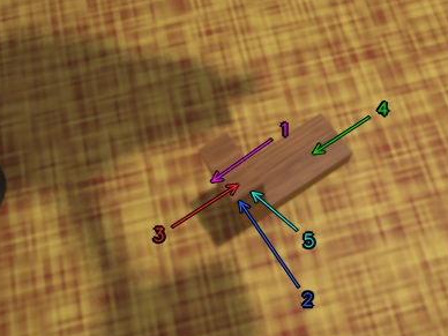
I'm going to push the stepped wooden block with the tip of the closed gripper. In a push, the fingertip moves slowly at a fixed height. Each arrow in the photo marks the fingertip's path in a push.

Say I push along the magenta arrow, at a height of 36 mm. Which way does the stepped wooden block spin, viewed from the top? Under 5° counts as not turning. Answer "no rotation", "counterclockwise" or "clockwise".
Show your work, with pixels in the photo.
The push goes from [271, 139] to [212, 181].
In the photo, it goes mostly left.
The center of mass is at [267, 174]. Projected to the push's height, it's at [265, 161].
The push's line passes above the center of mass.
Pushing left, above the center of mass, turns it counterclockwise.
Answer: counterclockwise
